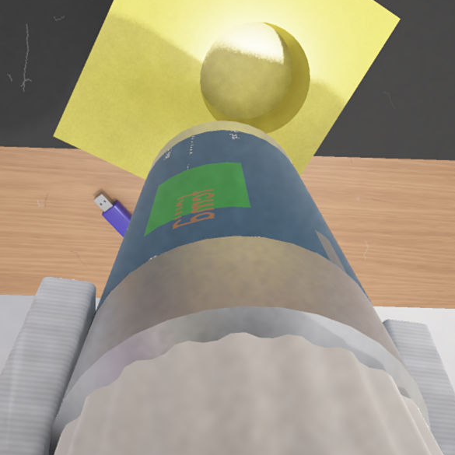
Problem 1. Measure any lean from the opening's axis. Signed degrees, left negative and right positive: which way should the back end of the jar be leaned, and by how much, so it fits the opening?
+4°
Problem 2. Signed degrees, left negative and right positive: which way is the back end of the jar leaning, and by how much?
-4°
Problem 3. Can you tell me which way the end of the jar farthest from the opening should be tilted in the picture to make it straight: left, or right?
Right
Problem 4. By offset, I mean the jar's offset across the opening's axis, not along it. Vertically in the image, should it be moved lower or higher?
Higher
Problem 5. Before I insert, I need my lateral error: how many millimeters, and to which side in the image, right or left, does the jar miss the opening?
16 mm, left
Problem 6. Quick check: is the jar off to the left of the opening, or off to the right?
It's off to the left.
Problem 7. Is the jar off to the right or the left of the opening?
It's off to the left.
